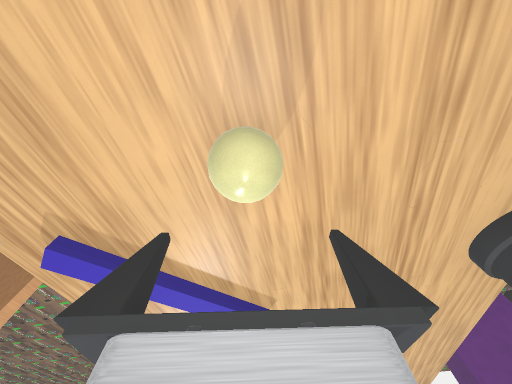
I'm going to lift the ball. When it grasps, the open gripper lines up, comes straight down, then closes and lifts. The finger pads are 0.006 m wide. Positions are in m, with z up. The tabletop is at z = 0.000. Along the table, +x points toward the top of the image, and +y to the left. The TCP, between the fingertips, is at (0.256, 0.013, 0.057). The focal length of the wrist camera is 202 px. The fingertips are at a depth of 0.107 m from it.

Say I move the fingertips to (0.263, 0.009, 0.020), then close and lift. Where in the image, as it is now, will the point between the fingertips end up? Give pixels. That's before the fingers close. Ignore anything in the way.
(255, 187)

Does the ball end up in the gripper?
No.

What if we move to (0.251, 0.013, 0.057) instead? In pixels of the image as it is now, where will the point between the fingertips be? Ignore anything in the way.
(250, 241)

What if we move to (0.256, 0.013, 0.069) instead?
(250, 251)

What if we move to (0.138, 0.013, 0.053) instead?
(252, 330)
